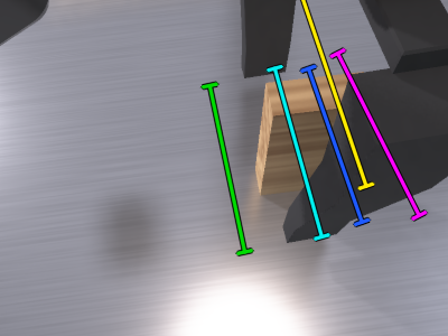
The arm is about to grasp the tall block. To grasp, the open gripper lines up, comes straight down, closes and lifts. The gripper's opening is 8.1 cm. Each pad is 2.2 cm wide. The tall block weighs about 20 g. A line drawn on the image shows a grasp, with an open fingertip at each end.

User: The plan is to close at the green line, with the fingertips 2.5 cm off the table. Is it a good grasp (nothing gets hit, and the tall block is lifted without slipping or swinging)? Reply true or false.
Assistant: false
